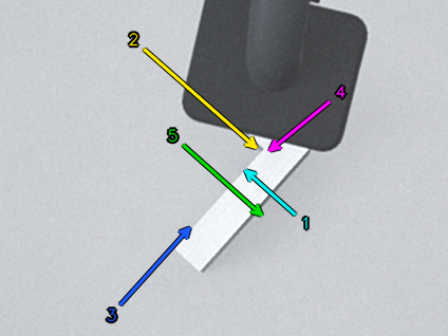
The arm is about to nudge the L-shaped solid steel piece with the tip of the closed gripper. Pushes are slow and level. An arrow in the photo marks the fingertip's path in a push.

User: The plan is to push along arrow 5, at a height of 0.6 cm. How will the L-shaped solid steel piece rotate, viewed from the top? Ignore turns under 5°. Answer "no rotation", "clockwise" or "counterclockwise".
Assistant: counterclockwise
